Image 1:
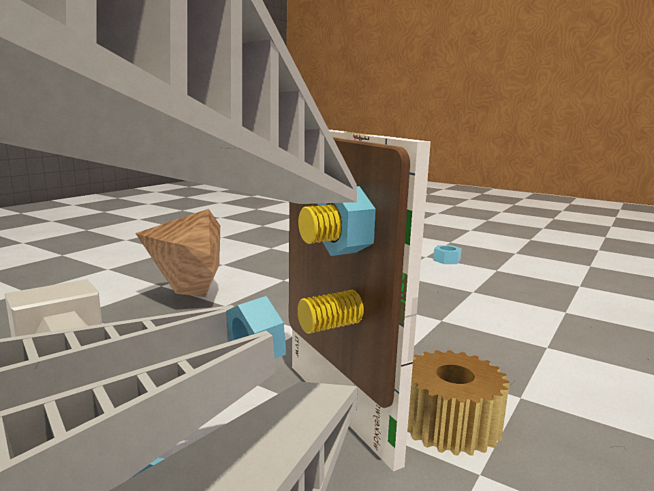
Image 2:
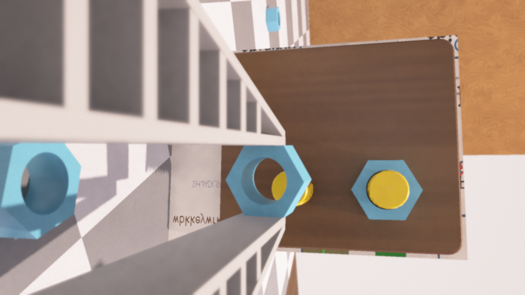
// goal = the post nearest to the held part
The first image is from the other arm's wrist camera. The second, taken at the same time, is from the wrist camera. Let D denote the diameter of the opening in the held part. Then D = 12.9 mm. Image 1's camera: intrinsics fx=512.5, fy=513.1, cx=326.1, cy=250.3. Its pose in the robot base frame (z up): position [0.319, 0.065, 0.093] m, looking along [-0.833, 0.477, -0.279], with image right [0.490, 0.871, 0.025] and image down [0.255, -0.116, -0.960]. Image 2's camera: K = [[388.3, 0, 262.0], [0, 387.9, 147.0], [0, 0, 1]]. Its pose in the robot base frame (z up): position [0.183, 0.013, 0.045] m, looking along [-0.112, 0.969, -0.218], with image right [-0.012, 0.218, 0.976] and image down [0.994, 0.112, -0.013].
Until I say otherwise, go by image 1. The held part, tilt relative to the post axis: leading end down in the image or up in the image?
up

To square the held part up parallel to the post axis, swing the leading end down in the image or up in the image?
down

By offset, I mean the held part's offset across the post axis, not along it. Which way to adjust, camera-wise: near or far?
Near.

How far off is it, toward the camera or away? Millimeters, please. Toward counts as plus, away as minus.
-3.8 mm

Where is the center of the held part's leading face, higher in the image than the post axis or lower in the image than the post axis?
lower

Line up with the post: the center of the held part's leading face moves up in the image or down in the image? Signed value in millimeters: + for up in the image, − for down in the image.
1.2
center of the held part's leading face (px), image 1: (269, 326)
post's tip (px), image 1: (304, 316)
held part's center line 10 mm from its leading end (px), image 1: (242, 337)
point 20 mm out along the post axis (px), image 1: (247, 327)
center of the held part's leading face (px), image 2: (274, 178)
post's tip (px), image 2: (289, 188)
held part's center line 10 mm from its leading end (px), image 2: (263, 180)
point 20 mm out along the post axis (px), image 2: (278, 187)
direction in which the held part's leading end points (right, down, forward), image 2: [0.31, 0.00, 0.95]
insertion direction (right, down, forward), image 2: [0.22, 0.11, 0.97]
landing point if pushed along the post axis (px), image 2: (280, 179)
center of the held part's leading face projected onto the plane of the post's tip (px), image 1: (300, 320)

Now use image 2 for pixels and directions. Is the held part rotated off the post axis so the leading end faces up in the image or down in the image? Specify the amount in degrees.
up, 6°

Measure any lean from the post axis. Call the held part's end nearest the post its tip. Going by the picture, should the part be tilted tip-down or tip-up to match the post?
tip-down

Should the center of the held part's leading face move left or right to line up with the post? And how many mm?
right, 2.7 mm

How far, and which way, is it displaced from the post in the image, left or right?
2.7 mm left
